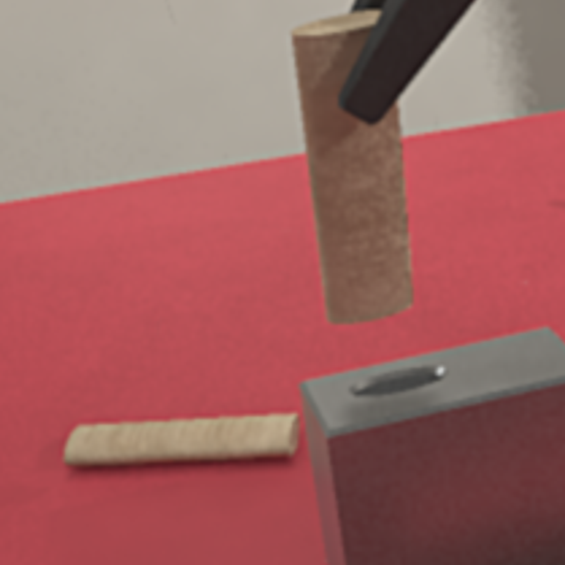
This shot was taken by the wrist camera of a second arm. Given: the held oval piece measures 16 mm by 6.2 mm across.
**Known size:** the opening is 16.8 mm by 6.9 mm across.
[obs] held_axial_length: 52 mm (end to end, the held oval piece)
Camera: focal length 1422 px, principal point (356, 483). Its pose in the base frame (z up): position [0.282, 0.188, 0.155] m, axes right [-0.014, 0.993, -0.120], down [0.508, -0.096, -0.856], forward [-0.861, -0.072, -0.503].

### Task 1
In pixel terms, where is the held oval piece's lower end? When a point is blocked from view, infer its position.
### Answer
(370, 310)

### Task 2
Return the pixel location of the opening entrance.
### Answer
(398, 381)

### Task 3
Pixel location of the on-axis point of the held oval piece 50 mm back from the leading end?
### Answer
(343, 38)

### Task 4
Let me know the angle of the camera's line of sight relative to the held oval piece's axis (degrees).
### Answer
57°

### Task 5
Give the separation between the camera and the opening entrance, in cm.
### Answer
25.9 cm

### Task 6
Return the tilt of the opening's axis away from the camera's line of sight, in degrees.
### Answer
64°

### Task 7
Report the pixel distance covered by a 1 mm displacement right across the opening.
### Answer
5.5

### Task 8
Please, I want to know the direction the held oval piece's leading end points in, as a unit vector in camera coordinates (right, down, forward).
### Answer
[0.09, 0.76, 0.65]

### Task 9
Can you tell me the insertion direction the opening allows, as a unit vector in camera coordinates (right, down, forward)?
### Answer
[0.12, 0.86, 0.50]

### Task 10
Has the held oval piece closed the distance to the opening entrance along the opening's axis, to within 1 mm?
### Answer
No

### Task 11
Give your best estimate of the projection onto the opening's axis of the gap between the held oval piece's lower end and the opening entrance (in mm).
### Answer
14.4 mm

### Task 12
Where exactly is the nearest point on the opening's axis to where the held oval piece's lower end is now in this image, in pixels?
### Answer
(389, 308)

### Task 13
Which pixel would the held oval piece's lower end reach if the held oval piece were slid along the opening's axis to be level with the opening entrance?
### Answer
(379, 383)

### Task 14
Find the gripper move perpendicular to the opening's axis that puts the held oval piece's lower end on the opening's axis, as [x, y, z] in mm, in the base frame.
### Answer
[-0.1, 3.4, 0.0]

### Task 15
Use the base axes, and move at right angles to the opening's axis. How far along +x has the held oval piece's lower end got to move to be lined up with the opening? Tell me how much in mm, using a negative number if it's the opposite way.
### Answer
-0.1

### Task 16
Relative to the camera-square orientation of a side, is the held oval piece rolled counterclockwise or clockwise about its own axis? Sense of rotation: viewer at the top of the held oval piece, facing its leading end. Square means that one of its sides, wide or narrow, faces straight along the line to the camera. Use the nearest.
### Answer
Counterclockwise

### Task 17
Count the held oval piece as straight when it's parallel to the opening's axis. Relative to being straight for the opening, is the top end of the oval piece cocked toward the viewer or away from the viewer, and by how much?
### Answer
Toward the viewer, 10°

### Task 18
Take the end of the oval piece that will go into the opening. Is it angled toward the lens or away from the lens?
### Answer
Away from the lens

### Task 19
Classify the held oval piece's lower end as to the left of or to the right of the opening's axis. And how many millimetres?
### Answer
Left, 3.4 mm

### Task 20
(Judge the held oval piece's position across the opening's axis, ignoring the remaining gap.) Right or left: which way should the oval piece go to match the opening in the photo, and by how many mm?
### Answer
Right, 3.4 mm

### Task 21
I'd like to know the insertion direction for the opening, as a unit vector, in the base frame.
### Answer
[0.00, 0.00, -1.00]

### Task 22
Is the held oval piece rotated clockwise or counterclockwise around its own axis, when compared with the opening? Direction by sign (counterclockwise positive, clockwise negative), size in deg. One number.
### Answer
0

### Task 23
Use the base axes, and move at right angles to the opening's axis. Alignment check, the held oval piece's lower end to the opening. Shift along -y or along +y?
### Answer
+y
